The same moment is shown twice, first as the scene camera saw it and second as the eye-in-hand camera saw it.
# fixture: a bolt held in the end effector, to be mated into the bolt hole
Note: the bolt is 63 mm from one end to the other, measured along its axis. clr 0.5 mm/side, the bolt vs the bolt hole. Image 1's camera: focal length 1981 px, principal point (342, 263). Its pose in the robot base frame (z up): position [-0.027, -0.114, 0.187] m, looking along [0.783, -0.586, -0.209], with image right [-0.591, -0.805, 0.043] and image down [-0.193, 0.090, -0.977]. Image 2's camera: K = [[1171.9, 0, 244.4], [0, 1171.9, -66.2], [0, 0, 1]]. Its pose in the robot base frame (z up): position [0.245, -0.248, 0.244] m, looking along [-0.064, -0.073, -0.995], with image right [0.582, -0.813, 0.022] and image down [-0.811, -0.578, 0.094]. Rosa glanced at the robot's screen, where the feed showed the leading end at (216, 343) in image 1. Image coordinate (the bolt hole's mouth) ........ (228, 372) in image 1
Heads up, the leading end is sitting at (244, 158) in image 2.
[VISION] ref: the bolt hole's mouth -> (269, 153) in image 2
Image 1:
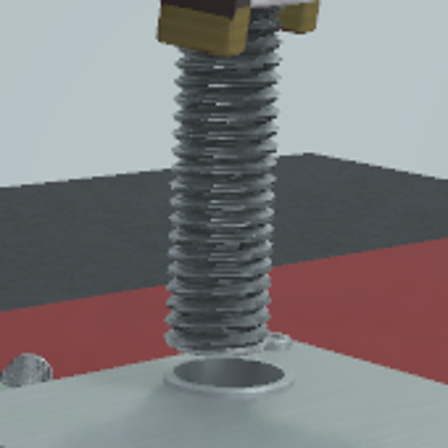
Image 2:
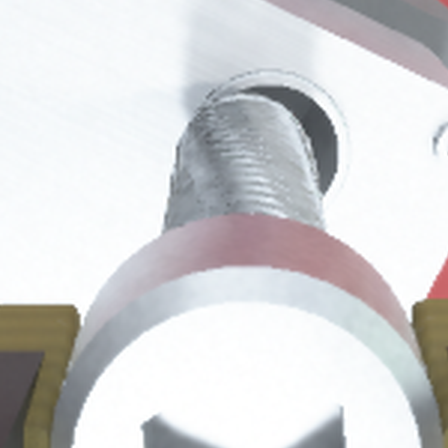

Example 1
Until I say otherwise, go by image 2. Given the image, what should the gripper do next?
Move the bolt 3.0 mm right and 1.3 mm away from the camera. Then slide it straight in.
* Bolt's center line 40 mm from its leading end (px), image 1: (227, 79)
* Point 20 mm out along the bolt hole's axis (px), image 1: (232, 243)
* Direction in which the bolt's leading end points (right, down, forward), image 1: [-0.05, 0.97, 0.23]
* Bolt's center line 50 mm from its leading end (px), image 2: (245, 366)
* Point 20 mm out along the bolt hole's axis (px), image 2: (277, 208)
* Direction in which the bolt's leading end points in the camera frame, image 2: [0.00, -0.11, 0.99]
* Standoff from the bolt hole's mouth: 5.1 mm
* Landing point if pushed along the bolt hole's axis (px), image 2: (243, 146)
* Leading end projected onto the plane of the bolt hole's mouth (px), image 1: (215, 376)

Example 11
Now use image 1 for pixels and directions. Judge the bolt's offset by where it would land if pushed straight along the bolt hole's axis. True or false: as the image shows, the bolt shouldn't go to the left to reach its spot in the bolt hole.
True

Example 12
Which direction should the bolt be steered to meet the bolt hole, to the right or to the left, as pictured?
It should be steered to the right.
